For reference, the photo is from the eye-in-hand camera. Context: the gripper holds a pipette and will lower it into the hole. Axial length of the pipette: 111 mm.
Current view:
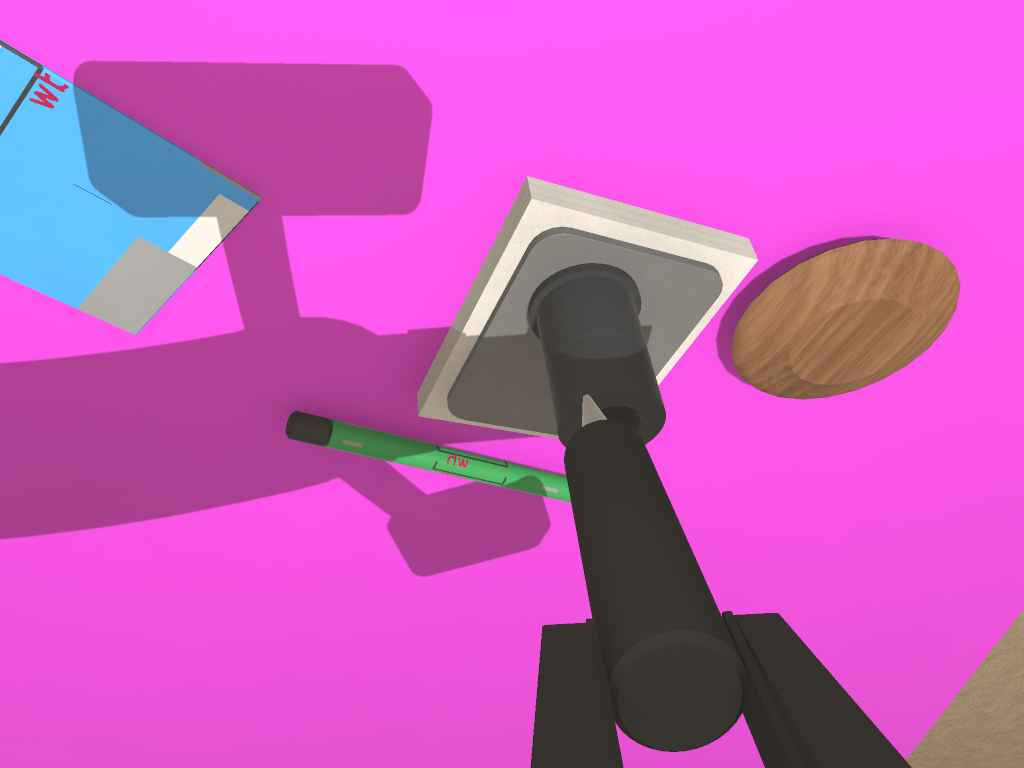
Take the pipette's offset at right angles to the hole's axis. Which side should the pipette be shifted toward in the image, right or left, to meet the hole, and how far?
Right, 4.4 mm

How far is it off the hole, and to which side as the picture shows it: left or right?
4.4 mm to the left

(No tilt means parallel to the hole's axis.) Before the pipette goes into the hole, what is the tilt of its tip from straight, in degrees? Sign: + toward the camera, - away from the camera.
-34.0°

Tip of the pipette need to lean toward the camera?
Yes

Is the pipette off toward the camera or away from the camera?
toward the camera
